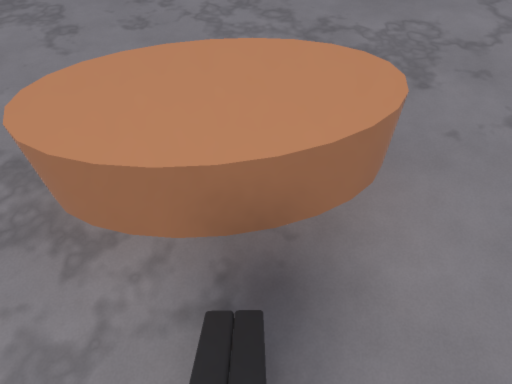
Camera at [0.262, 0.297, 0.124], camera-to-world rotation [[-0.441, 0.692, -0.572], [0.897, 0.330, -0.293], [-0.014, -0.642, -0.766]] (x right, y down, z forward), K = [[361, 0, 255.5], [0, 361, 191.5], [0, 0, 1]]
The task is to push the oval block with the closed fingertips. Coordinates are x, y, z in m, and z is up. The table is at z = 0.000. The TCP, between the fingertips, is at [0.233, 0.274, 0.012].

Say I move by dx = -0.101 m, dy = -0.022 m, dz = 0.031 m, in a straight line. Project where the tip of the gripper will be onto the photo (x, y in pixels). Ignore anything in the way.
[298, 65]

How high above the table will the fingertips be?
0.043 m

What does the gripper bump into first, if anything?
The oval block

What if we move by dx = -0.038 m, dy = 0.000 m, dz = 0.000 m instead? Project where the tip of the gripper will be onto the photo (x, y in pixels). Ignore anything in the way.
[285, 242]

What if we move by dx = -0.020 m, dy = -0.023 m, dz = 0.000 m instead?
[205, 259]
